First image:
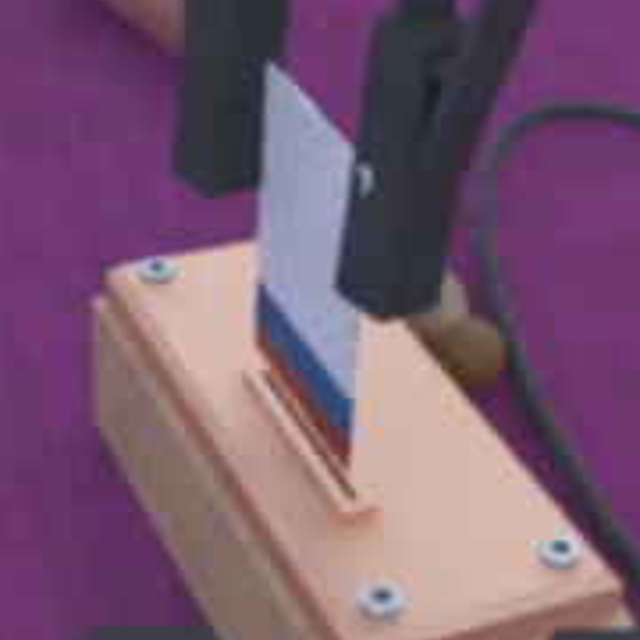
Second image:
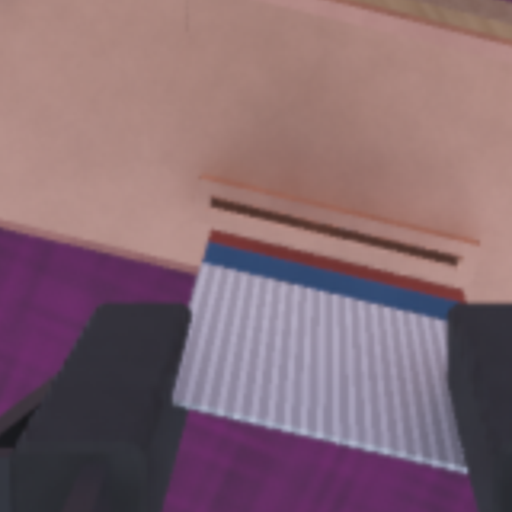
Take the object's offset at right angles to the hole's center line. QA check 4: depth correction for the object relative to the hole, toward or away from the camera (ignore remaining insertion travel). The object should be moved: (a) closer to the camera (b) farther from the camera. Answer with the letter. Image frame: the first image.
b
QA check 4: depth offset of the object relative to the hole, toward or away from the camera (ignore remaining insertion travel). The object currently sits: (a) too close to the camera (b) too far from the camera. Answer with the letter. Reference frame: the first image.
a
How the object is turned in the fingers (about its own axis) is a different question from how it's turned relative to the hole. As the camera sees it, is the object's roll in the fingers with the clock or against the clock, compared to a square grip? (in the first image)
with the clock
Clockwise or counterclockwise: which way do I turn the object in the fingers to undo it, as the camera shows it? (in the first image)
counterclockwise
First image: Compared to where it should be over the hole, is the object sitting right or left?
left
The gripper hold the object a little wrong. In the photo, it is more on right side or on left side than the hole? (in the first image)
Left side
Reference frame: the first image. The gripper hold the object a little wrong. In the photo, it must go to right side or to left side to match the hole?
Right side
